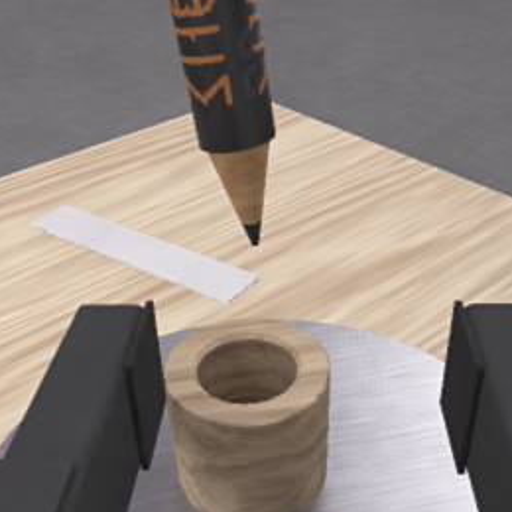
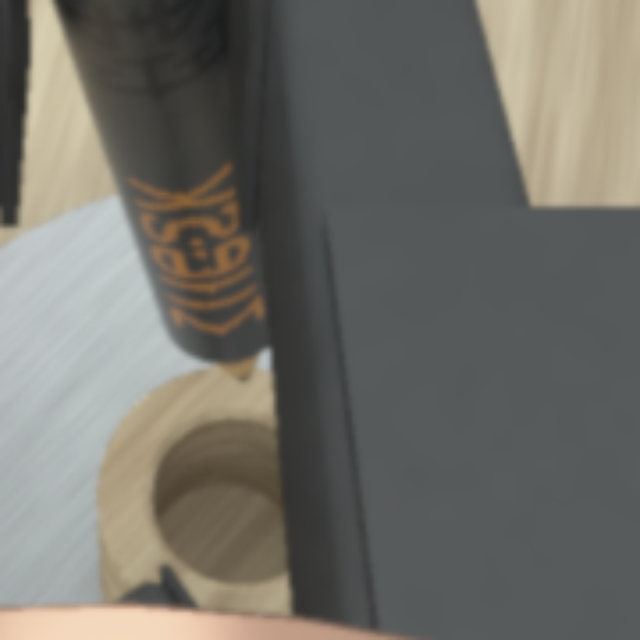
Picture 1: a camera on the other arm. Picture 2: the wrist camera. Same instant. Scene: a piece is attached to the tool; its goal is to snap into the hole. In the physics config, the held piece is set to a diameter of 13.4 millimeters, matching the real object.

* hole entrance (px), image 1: (246, 366)
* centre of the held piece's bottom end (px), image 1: (255, 244)
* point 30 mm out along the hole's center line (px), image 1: (238, 237)
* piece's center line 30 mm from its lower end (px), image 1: (226, 75)
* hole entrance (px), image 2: (237, 497)
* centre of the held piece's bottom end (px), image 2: (243, 376)
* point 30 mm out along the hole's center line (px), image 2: (252, 409)
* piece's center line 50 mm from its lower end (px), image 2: (185, 162)
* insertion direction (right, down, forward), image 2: [0.04, 0.54, 0.84]
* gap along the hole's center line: 26 mm
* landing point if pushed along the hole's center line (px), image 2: (231, 454)
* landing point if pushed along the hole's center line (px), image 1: (260, 351)
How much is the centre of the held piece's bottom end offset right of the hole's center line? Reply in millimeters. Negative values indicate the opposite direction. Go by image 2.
-1
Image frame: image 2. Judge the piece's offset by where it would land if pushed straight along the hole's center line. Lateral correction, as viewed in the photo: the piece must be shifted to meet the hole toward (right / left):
Right
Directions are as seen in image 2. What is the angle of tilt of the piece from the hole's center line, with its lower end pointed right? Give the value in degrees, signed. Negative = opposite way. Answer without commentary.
9.1
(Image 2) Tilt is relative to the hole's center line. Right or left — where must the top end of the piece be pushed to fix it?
It must be pushed to the right.
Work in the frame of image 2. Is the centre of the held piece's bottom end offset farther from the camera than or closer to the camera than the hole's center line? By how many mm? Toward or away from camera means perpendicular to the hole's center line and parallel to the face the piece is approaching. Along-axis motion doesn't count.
farther, 5 mm
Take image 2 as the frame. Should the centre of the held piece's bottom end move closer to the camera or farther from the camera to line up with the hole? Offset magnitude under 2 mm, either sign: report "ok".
closer
